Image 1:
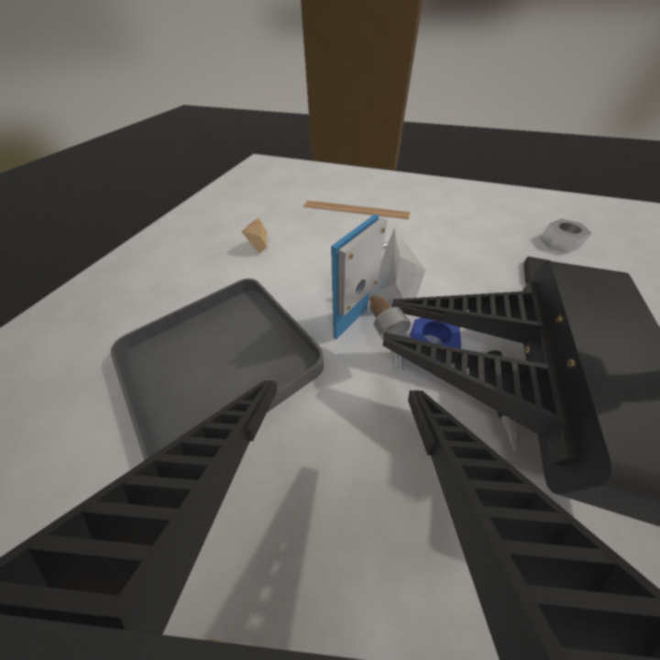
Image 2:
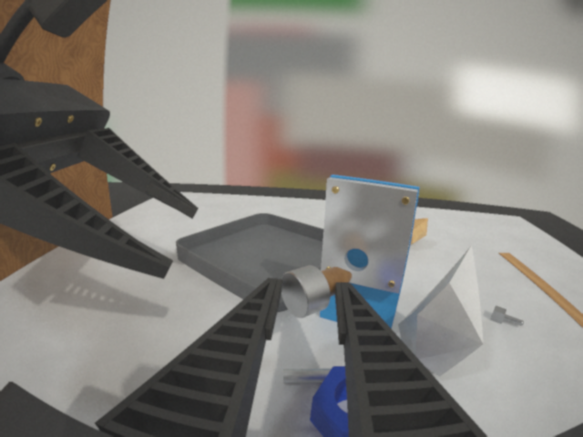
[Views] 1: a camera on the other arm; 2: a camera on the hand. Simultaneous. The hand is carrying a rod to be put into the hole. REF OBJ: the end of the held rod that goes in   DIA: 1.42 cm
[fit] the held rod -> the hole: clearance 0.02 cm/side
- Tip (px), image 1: (372, 297)
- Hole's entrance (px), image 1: (360, 287)
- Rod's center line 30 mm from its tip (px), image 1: (391, 324)
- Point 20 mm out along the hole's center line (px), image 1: (381, 298)
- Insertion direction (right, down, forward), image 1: [-0.77, -0.49, 0.41]
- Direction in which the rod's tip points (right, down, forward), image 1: [-0.36, -0.73, 0.59]
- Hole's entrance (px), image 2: (356, 260)
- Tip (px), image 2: (349, 274)
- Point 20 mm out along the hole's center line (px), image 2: (346, 275)
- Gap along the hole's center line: 12 mm
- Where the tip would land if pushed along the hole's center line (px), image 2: (355, 265)
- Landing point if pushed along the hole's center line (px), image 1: (360, 290)

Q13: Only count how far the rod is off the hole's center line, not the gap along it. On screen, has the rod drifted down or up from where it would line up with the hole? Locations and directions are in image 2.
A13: Down

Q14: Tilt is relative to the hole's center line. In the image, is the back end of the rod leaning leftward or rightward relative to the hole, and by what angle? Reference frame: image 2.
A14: Leftward, 29°

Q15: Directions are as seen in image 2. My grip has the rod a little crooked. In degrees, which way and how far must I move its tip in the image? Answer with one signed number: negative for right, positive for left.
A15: 29°

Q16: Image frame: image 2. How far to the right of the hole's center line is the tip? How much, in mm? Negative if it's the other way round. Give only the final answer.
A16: 0
